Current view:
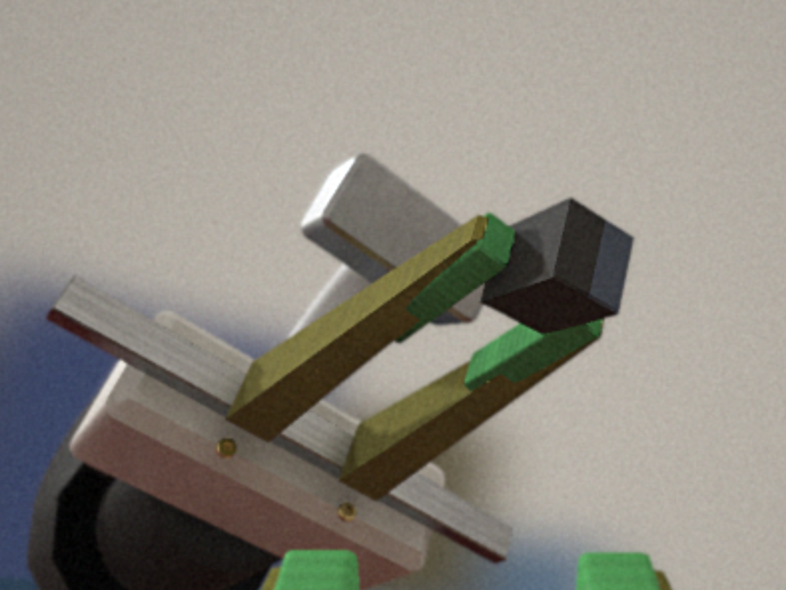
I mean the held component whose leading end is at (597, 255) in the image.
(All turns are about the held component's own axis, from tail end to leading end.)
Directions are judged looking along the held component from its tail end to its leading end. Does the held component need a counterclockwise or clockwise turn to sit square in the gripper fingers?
counterclockwise
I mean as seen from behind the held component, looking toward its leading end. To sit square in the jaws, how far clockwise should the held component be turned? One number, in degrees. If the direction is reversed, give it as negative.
-9
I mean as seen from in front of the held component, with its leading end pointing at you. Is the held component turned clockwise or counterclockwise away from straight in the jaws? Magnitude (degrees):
counterclockwise, 9°
